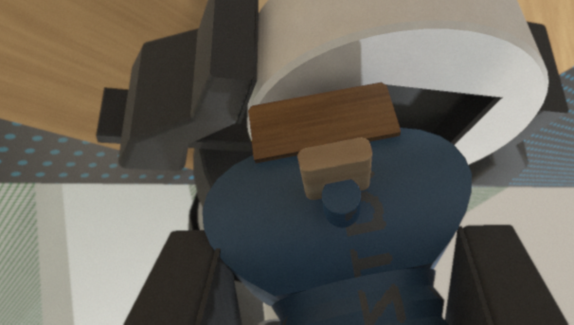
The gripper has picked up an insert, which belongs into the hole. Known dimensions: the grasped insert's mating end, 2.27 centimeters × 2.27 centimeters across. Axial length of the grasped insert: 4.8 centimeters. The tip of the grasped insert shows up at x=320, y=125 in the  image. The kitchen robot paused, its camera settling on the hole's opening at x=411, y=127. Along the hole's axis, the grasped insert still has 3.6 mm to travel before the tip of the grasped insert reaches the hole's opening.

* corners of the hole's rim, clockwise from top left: x=376, y=85, x=498, y=98, x=437, y=159, x=334, y=153
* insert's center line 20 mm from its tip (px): x=342, y=232
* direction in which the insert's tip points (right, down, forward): [-0.19, -0.83, 0.53]
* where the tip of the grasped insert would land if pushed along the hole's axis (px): x=319, y=108
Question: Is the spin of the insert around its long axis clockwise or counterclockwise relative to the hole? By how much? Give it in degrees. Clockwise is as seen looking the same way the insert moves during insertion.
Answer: 19° counterclockwise
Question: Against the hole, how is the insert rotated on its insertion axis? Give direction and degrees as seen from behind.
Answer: Anticlockwise 19°
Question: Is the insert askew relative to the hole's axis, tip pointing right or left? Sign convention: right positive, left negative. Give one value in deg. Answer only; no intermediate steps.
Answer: -5
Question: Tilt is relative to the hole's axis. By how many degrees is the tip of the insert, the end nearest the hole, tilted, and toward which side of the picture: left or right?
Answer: 5° to the left
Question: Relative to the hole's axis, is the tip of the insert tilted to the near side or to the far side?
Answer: near side
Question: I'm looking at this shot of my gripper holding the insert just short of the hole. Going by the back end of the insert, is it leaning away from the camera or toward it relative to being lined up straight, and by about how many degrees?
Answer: Away from the camera, 2°
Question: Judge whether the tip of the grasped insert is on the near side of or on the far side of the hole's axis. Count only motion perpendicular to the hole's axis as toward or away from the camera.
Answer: near side
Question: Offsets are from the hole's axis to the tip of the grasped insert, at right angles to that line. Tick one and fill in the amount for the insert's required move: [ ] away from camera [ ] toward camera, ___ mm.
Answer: Away from camera, 12 mm
